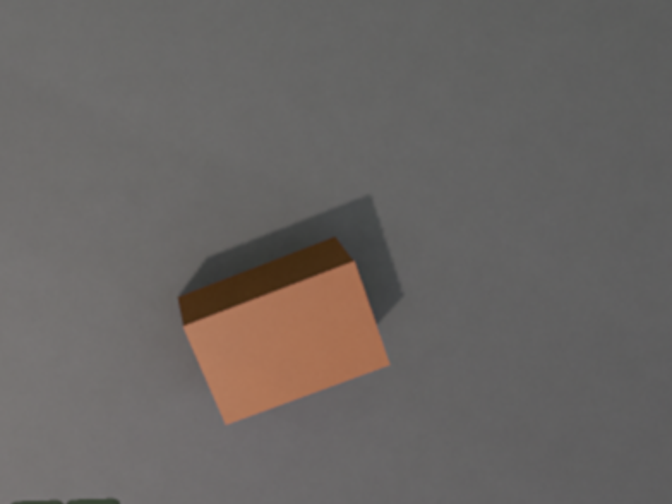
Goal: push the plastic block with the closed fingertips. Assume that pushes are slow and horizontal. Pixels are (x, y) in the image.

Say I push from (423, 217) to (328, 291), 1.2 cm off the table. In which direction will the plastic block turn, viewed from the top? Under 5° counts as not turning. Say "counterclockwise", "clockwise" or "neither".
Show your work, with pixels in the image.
In the image, it goes mostly left.
The center of mass is at (280, 330).
The push's line passes through the center of mass.
Pushing left, through the center of mass, slides it with almost no turn.
Answer: neither
